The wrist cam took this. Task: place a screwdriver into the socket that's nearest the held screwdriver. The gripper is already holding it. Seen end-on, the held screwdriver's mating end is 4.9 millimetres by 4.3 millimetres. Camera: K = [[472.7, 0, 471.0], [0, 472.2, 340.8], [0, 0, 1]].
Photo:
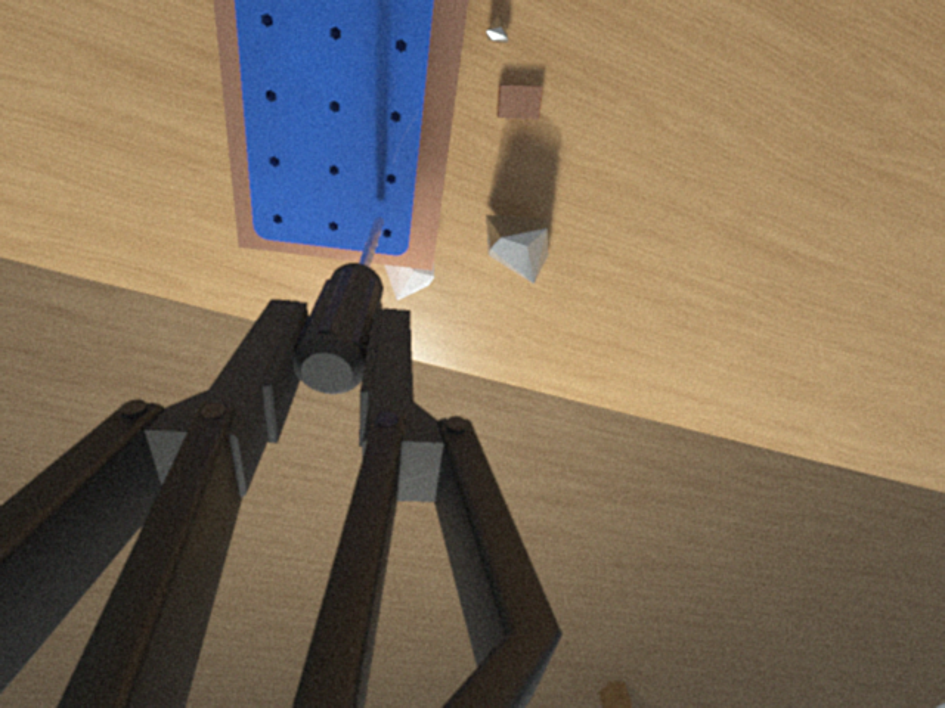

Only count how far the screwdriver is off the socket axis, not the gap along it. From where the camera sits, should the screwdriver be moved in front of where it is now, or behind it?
behind

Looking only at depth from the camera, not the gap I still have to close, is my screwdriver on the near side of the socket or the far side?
It's on the near side.

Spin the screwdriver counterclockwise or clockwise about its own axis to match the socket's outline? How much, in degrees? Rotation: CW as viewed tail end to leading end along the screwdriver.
Hard to tell from this view: probably between 27 degrees clockwise and 11 degrees counterclockwise. I'd look again from closer, or from another side.

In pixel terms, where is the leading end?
(379, 221)

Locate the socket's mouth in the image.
(387, 233)

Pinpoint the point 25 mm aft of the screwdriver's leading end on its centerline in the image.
(373, 239)

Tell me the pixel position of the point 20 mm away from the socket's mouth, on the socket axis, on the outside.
(384, 247)

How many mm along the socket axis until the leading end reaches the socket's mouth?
5.7 mm

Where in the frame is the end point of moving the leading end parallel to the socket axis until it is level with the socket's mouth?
(380, 217)

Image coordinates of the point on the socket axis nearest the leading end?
(386, 237)
